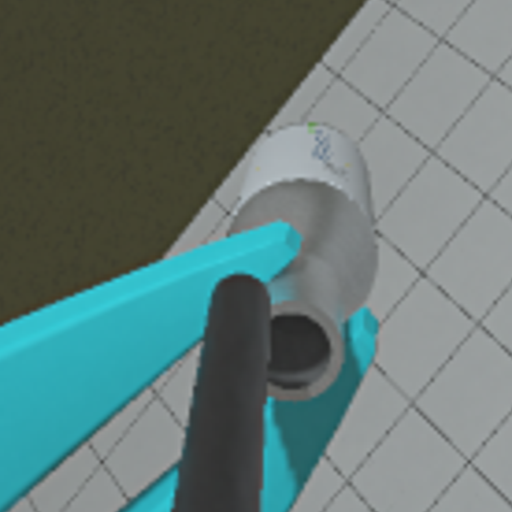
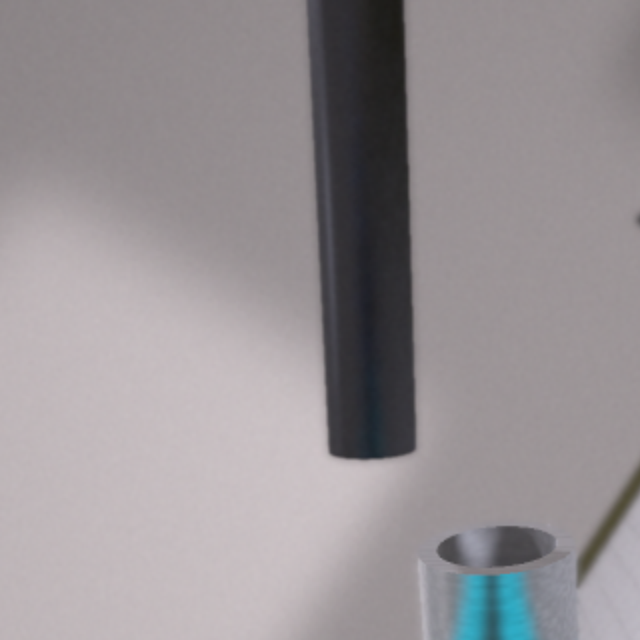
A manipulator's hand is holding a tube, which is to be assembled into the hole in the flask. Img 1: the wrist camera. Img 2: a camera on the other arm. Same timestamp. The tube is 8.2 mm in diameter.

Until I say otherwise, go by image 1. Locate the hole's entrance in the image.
(291, 351)
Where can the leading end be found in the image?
(240, 302)
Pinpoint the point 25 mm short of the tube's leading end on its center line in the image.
(234, 357)
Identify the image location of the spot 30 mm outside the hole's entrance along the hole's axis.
(284, 416)
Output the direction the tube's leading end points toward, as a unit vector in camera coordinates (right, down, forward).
[-0.04, -0.29, 0.96]
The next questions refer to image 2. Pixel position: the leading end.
(373, 450)
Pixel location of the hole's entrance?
(497, 545)
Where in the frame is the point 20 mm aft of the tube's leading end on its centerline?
(364, 233)
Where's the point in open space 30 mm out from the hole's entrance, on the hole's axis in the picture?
(481, 221)
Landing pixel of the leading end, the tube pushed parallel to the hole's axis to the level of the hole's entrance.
(380, 543)
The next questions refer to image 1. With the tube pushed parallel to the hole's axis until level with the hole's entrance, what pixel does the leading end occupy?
(244, 286)
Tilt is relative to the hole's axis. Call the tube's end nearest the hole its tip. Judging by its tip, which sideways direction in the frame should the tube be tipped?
Right
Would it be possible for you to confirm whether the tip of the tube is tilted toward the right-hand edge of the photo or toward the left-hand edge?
It is tilted toward the left-hand edge.
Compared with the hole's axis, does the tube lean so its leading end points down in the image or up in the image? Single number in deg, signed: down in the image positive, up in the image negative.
-1
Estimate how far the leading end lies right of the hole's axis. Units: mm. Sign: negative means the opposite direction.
-6.5
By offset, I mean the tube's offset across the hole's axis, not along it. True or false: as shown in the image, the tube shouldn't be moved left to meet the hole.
True
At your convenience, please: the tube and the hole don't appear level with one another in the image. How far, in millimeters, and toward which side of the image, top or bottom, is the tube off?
Toward the top, 9.5 mm
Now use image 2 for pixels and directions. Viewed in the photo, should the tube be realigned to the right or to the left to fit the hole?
Right
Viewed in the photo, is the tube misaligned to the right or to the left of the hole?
Left
